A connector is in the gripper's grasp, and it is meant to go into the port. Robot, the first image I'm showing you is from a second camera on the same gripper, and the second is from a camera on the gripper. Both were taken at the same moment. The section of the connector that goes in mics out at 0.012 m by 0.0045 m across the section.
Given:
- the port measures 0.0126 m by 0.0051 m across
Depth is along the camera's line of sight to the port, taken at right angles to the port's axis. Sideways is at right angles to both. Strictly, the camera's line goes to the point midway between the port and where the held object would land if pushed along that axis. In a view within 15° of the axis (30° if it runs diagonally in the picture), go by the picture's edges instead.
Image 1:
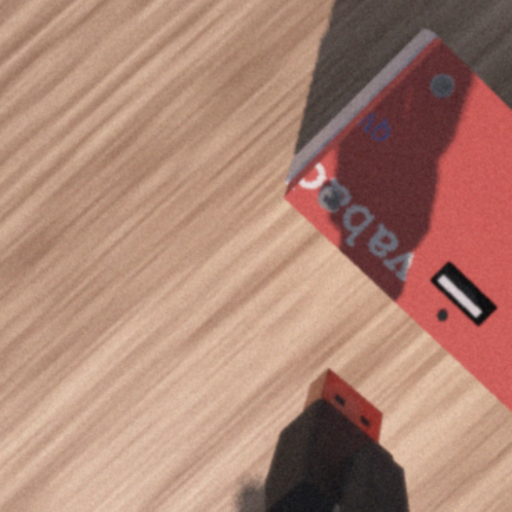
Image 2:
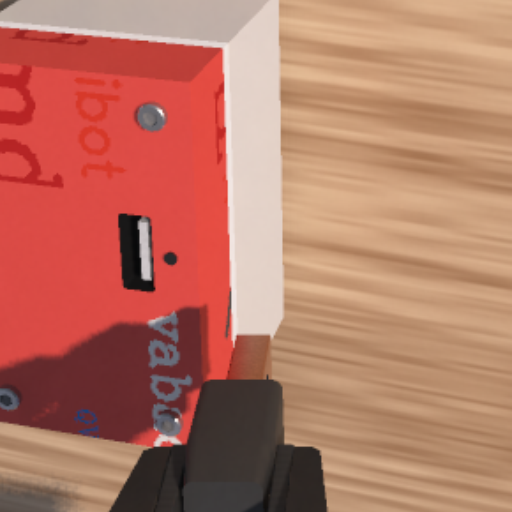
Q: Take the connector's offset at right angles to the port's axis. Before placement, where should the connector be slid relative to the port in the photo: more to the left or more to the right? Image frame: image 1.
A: It should be slid more to the right.

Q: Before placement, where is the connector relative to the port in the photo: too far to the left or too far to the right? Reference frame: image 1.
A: It's too far to the left.

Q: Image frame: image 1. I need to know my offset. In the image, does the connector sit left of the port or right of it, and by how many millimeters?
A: Left of it, 22.1 mm

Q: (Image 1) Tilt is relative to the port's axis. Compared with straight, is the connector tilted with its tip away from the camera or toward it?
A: It's tilted with its tip toward the camera.

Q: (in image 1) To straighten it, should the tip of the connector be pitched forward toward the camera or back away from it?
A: The tip should be pitched back away from the camera.

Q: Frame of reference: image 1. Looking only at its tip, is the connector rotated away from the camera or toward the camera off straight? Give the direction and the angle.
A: Toward the camera, 9°

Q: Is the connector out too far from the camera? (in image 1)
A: Yes

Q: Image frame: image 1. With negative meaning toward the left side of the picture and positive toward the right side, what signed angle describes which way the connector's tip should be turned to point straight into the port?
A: -8°
